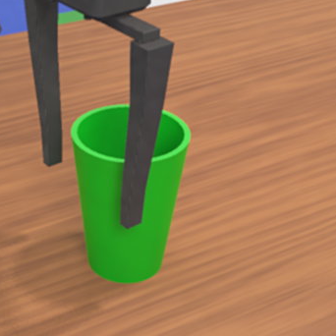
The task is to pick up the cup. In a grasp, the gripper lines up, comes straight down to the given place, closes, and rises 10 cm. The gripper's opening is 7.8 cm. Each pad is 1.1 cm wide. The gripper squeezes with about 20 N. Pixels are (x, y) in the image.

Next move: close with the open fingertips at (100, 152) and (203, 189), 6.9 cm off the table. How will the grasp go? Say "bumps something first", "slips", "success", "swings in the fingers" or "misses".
bumps something first
